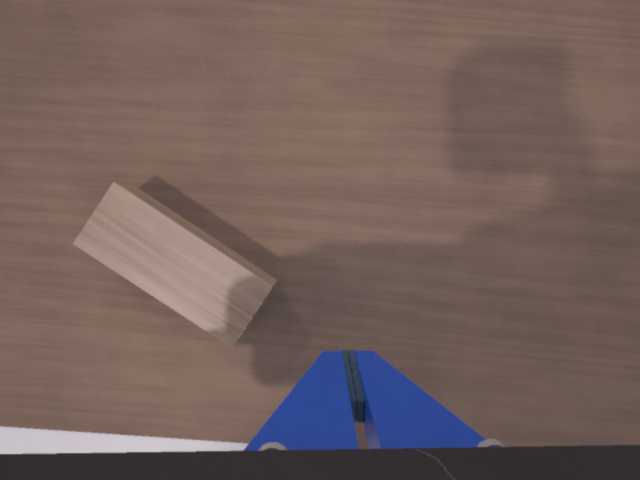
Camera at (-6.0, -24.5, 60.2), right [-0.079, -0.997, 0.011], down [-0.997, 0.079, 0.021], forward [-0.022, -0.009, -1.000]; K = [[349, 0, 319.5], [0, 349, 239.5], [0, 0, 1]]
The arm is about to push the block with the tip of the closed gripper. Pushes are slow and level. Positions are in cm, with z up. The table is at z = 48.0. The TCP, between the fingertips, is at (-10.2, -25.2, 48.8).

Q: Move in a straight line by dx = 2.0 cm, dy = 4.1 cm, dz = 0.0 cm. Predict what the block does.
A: It slides, and turns clockwise by about 15° (seen from above).

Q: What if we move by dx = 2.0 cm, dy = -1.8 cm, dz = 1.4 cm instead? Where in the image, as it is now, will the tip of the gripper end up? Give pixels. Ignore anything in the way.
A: (408, 303)

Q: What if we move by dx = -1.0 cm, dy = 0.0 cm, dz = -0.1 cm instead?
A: (349, 388)

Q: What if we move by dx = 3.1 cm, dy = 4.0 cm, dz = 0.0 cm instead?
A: (218, 276)
